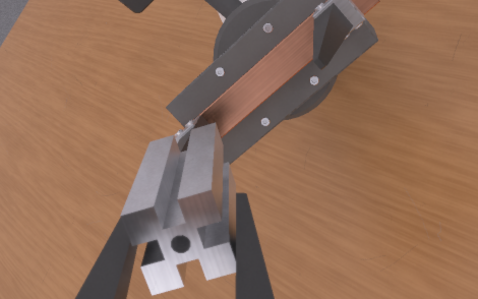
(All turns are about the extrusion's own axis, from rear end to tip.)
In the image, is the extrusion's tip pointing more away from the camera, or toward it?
Away

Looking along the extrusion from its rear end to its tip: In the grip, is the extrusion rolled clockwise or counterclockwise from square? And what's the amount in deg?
Counterclockwise, 17 deg
